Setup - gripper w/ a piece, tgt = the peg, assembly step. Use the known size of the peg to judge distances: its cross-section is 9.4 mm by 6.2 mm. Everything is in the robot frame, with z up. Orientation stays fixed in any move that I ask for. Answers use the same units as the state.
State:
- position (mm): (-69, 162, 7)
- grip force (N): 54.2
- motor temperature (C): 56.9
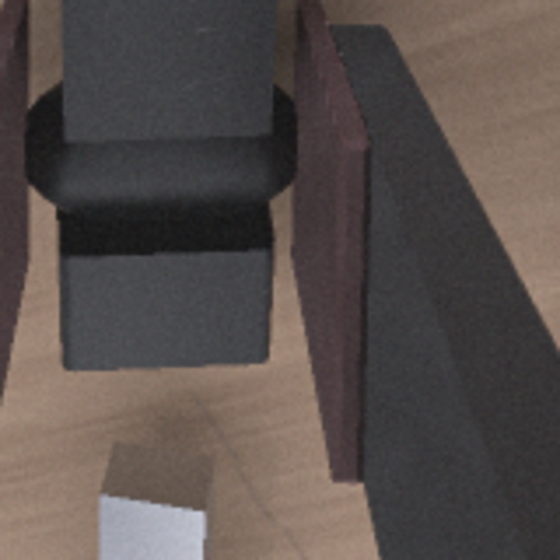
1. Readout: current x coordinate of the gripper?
-69
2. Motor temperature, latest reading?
56.9 C
